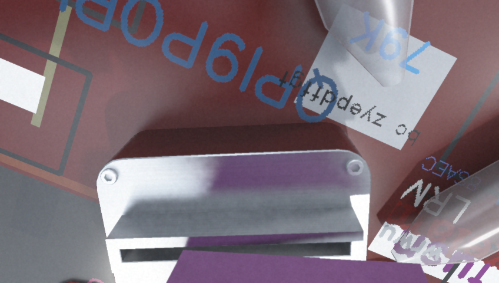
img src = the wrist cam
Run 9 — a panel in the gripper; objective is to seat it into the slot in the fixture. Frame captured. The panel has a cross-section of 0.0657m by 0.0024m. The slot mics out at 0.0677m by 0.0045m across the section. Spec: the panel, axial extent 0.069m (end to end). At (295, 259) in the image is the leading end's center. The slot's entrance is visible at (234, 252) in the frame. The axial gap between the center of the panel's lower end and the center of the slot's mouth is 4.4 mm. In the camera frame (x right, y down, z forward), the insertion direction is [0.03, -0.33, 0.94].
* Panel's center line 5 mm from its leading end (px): (295, 271)
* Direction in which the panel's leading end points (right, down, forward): [0.15, -0.33, 0.93]
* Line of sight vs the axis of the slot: 36°
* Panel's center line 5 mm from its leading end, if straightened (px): (297, 271)
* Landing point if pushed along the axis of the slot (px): (294, 250)
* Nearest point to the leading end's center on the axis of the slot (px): (233, 262)
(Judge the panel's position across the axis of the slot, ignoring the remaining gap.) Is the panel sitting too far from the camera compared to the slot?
No
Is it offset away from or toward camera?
Toward
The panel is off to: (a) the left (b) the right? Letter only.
b
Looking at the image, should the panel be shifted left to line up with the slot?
Yes
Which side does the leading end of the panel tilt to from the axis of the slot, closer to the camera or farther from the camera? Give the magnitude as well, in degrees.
0°
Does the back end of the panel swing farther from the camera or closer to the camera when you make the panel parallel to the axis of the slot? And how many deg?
0°
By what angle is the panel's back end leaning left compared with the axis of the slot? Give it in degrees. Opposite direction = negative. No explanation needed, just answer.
7
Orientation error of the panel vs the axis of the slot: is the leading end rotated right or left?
Right
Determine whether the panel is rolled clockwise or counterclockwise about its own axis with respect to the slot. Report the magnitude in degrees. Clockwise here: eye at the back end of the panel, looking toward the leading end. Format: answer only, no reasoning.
0°
